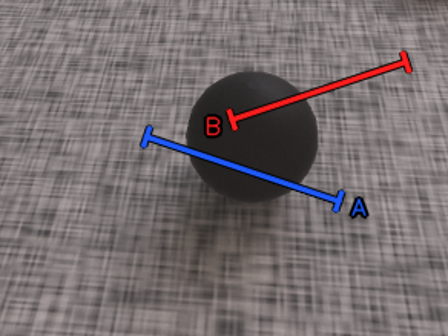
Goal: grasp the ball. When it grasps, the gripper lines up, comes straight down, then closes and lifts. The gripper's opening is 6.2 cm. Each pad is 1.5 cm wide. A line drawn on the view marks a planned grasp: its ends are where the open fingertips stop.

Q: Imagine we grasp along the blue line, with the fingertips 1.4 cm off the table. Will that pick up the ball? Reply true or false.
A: true
